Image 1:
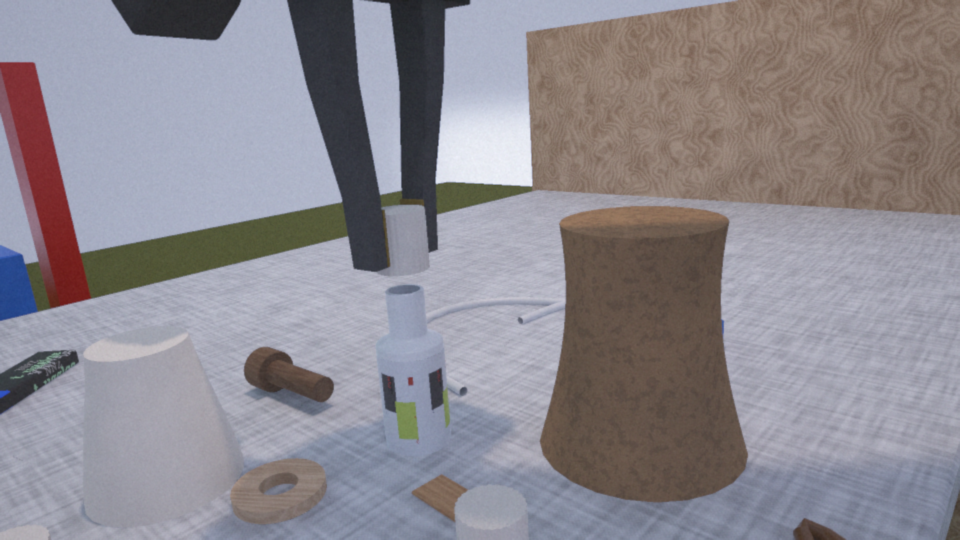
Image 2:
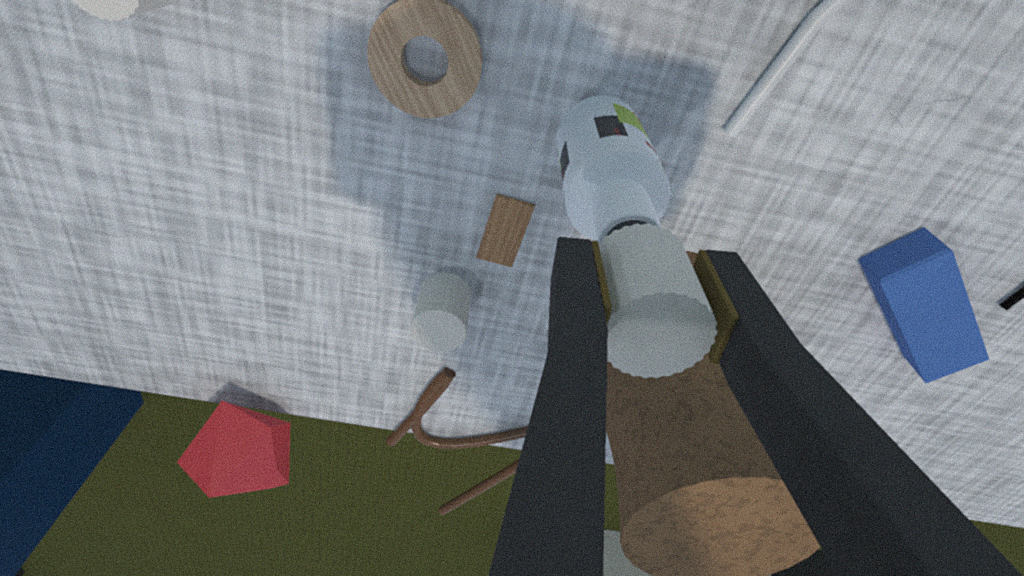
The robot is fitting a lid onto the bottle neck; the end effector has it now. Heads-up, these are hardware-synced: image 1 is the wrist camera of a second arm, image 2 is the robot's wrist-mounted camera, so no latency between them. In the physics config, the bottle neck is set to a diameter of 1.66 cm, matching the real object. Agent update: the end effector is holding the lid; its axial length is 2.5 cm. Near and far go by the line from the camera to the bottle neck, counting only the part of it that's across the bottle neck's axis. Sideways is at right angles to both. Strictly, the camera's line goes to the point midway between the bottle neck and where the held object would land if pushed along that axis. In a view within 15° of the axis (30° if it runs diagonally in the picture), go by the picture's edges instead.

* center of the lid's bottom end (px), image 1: (403, 268)
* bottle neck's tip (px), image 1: (404, 289)
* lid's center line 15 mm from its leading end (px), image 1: (399, 234)
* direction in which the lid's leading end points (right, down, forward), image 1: [0.07, 0.96, 0.27]
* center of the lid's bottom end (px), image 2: (636, 265)
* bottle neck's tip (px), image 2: (630, 243)
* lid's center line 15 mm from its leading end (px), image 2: (648, 305)
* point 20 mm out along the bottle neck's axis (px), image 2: (645, 292)
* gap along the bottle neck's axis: 9.1 mm
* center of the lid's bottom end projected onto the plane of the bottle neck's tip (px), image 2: (630, 244)
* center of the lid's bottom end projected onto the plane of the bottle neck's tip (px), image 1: (405, 289)
